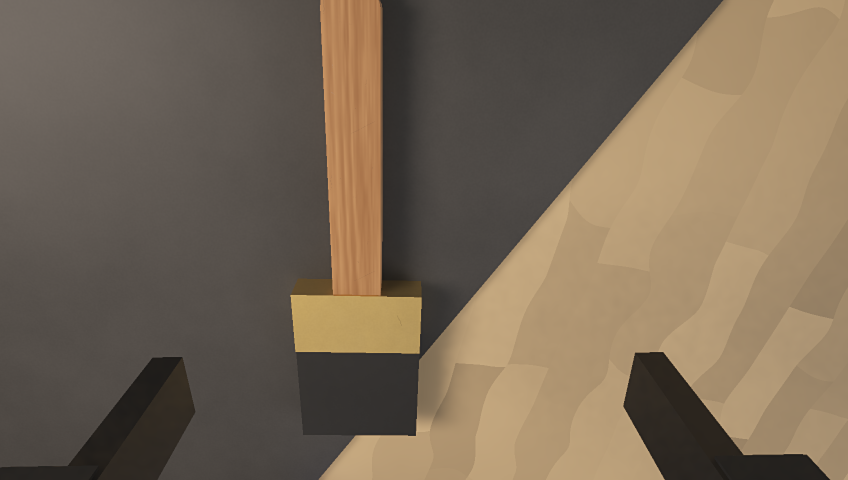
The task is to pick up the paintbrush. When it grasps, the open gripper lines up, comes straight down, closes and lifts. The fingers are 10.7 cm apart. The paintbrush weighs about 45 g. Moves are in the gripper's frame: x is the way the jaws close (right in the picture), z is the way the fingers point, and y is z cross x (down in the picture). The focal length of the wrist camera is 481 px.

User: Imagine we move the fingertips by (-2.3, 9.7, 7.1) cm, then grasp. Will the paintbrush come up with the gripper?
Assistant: No.

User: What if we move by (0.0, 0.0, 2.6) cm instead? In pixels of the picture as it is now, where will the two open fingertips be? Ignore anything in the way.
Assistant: (228, 322) and (591, 319)
